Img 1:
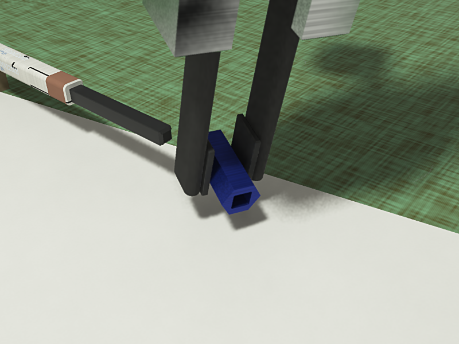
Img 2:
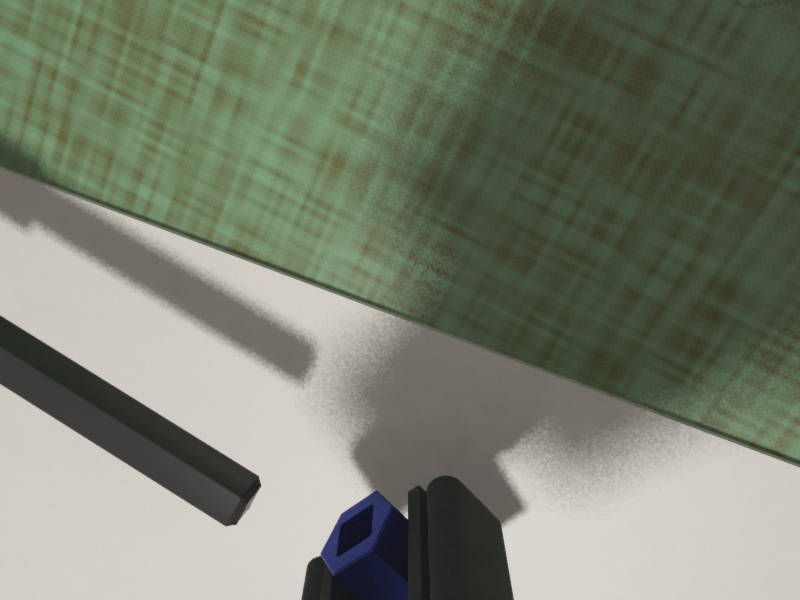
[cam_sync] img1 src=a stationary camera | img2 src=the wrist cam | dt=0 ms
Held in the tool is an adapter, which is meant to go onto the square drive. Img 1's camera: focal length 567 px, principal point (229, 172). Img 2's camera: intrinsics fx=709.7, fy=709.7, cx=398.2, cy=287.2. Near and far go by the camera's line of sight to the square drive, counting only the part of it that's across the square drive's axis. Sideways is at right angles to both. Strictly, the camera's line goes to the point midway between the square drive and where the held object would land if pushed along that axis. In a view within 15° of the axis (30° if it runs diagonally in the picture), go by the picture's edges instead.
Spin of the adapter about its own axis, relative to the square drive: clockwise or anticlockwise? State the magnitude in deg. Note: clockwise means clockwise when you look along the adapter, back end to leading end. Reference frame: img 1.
clockwise, 1 degree
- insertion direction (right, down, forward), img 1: [-0.74, -0.36, 0.57]
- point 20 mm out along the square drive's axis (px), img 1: (205, 154)
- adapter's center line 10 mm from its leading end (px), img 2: (399, 570)
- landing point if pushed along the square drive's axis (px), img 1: (179, 129)
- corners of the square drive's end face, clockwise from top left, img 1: (161, 133), (171, 127), (173, 139), (162, 145)

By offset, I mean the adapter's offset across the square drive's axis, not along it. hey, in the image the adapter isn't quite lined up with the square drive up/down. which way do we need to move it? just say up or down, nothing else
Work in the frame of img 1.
down

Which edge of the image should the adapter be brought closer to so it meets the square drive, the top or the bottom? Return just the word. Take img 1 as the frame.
bottom
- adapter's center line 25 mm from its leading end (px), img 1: (237, 193)
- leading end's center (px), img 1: (209, 143)
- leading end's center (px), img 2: (355, 530)

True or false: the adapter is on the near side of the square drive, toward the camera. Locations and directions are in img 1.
False

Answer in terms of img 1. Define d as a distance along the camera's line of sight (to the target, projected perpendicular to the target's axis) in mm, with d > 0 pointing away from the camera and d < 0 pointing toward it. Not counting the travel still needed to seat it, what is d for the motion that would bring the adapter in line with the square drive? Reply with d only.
-4.7
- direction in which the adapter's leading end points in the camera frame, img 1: [-0.40, -0.70, 0.59]

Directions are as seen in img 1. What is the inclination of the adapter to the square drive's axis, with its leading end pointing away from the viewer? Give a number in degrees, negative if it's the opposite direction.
8

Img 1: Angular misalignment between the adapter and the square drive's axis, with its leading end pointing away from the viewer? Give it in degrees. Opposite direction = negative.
8
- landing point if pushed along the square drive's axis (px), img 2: (265, 474)
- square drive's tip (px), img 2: (249, 504)
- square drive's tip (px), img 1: (167, 136)
